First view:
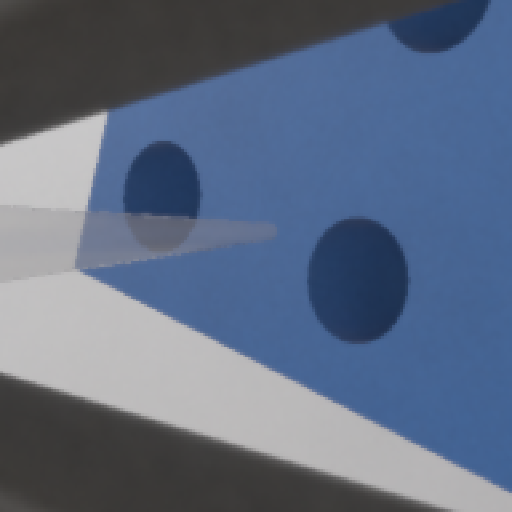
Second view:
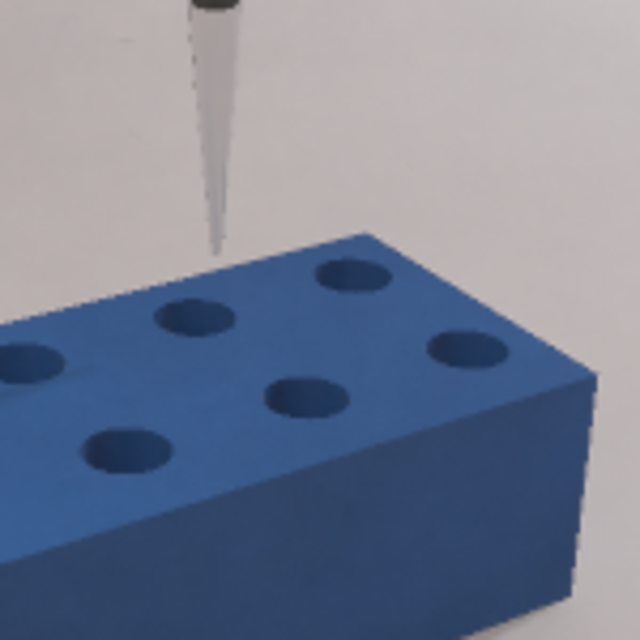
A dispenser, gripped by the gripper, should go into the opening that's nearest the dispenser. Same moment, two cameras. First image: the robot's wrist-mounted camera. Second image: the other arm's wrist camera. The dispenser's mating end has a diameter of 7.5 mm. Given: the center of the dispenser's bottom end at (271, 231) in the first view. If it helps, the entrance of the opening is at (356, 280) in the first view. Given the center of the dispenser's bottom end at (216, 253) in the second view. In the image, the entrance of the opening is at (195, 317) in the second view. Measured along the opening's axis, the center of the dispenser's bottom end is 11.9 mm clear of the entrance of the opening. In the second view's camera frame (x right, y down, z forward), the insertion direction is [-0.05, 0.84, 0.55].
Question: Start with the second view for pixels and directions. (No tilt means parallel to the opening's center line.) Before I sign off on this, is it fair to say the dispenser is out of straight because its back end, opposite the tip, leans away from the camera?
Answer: Yes

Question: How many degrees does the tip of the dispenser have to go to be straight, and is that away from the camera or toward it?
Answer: 2°, away from the camera

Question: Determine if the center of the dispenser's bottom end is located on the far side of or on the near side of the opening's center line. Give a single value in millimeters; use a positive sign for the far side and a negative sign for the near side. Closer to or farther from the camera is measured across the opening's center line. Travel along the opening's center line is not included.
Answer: -4

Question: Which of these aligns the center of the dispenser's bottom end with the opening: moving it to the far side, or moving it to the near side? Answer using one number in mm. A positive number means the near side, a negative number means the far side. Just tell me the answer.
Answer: -4

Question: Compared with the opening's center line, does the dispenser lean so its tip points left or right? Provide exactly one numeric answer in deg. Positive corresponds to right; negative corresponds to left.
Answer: +1

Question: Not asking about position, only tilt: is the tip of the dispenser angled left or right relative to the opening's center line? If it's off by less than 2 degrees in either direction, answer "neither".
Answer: neither
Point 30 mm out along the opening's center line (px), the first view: (109, 283)
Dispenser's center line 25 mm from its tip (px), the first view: (50, 241)
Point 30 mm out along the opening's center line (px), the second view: (196, 121)
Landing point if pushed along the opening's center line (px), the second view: (215, 329)
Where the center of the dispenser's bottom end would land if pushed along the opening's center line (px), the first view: (365, 231)
